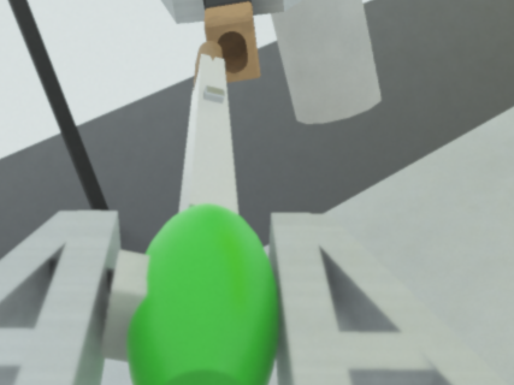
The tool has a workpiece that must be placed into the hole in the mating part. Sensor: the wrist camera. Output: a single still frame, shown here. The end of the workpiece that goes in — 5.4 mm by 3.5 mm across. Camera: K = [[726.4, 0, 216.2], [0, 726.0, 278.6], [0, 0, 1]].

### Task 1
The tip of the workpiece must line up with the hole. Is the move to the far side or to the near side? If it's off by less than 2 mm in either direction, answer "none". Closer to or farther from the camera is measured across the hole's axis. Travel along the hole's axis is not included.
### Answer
none

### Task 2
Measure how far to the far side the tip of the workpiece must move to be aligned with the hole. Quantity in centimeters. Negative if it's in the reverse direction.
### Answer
-0.05

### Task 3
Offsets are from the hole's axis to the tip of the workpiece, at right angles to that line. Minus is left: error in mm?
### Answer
-3.5 mm

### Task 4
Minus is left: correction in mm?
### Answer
3.5 mm

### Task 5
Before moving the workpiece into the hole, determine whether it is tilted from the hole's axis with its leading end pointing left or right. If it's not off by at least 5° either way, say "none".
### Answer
none

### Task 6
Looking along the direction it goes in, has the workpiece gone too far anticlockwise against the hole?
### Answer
No

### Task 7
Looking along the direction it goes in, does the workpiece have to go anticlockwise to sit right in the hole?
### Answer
Yes

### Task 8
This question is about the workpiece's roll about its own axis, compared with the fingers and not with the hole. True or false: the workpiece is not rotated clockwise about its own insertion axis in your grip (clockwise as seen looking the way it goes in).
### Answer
False

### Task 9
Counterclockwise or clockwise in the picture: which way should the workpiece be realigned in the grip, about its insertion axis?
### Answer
counterclockwise

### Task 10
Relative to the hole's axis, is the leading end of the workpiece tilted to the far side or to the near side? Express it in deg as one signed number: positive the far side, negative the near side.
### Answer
+0.8

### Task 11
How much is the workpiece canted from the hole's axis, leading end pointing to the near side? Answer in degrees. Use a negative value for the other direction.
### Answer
-0.8
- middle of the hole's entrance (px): [232, 52]
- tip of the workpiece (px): [208, 58]
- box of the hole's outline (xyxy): [217, 31, 248, 73]
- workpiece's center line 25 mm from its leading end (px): [206, 134]
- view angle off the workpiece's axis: 19.5°
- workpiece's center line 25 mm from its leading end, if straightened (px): [205, 137]
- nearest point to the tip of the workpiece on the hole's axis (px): [232, 55]
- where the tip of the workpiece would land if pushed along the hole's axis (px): [208, 55]
